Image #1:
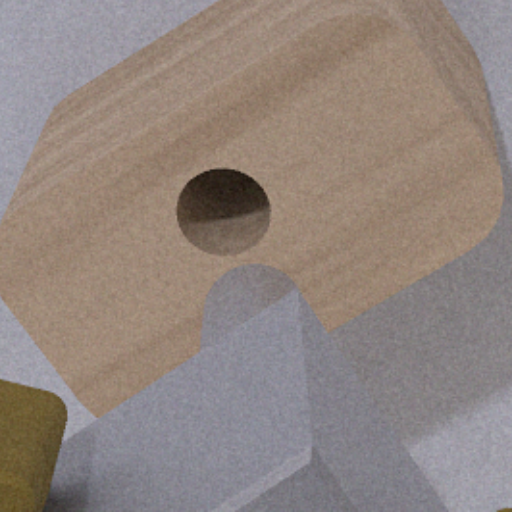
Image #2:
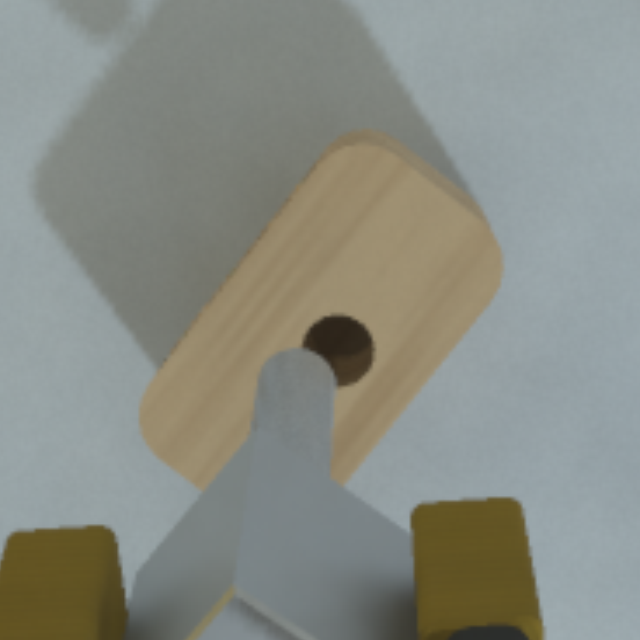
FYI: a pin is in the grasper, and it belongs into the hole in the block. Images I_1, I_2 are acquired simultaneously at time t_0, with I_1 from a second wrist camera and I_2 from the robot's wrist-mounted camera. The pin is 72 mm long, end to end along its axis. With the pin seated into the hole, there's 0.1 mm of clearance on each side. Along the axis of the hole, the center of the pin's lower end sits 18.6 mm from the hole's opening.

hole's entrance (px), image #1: (223, 212)
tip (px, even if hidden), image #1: (254, 311)
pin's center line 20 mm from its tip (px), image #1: (255, 382)
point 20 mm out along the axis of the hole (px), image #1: (206, 306)
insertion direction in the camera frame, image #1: [0.05, -0.26, 0.96]
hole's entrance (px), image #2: (337, 351)
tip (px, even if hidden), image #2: (296, 381)
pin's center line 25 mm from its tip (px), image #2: (286, 476)
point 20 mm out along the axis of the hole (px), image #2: (332, 382)
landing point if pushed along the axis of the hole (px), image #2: (304, 352)
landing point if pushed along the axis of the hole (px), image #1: (265, 223)

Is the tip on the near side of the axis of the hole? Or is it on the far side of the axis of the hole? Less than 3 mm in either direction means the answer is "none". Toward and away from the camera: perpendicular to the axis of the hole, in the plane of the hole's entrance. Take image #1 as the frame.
none

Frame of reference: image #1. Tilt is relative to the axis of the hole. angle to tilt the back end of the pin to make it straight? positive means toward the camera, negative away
-12°

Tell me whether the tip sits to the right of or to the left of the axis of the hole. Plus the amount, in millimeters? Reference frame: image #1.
4 mm right

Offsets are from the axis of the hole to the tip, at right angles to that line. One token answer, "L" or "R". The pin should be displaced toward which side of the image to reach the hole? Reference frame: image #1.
L
